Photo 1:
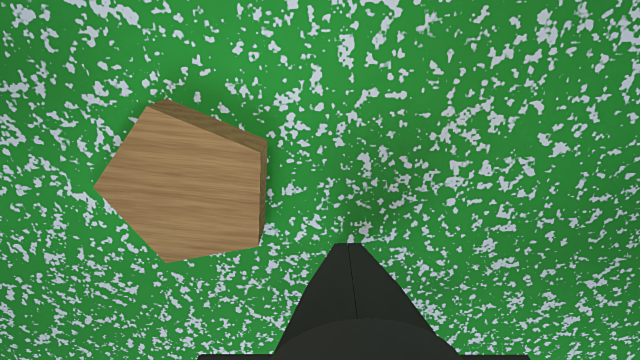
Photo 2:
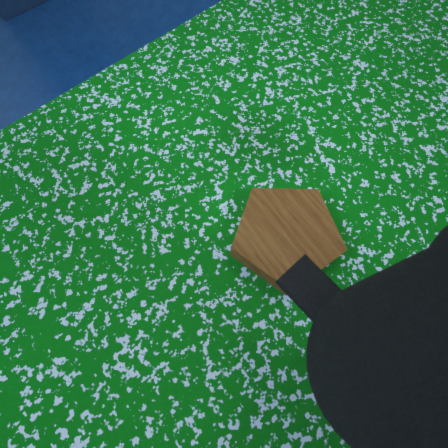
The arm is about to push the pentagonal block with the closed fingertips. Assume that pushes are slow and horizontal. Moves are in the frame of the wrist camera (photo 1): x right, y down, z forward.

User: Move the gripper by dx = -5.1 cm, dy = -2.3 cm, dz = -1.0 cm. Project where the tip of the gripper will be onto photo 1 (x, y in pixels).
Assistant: (230, 202)

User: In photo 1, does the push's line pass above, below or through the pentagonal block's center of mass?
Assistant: Through it

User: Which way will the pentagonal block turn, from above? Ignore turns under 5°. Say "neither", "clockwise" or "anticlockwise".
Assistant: neither

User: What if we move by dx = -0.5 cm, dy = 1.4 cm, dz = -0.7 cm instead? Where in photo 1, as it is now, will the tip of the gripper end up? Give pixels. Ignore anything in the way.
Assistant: (337, 286)

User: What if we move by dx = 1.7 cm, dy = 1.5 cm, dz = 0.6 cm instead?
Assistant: (382, 279)
